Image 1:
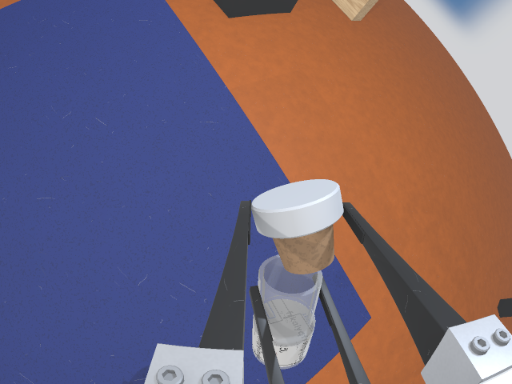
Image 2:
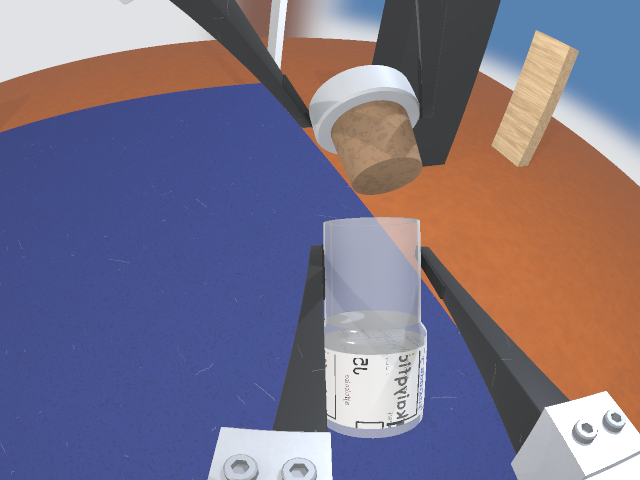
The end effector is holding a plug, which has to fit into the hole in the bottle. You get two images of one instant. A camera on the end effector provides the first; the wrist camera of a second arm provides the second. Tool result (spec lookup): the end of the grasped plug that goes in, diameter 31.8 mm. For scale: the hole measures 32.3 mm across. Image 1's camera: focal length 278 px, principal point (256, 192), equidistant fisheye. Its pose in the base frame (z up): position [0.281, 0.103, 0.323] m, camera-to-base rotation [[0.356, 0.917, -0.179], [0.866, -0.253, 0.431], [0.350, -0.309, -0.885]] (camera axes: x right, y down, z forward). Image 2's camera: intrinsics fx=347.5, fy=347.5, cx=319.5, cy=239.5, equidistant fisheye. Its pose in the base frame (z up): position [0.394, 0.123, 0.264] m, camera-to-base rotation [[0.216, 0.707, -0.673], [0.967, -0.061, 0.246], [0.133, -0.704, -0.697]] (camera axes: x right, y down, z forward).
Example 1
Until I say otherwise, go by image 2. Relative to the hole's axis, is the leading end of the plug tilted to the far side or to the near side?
near side
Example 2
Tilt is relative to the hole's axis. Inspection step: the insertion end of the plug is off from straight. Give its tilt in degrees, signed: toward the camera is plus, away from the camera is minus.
14°
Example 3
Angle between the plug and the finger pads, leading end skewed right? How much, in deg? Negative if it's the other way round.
16
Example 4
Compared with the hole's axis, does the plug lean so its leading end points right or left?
right
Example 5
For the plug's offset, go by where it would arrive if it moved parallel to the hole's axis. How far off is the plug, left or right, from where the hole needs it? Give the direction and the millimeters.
6.9 mm right
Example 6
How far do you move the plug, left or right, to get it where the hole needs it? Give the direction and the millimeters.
6.9 mm left
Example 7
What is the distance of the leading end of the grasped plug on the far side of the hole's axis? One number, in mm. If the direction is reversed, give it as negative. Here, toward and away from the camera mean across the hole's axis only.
-7.2
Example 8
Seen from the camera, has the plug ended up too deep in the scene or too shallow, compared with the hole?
Too shallow
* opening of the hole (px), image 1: (290, 273)
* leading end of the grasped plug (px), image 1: (308, 259)
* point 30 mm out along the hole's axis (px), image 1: (296, 231)
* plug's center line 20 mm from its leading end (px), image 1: (301, 226)
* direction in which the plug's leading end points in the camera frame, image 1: [0.25, 0.94, 0.23]
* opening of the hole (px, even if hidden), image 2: (371, 222)
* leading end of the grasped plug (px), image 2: (387, 177)
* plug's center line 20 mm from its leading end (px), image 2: (372, 134)
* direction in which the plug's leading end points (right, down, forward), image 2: [0.22, 0.93, -0.31]
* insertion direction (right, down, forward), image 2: [0.02, 1.00, -0.04]
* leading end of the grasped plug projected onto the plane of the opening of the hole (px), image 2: (389, 220)
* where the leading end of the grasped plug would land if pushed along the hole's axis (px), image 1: (305, 281)
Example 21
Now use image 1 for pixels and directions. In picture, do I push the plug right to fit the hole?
No
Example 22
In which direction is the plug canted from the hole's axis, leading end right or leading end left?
right
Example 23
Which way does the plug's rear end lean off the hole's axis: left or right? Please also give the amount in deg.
left, 18°
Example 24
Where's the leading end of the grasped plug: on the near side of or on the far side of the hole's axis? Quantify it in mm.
near side, 4.7 mm
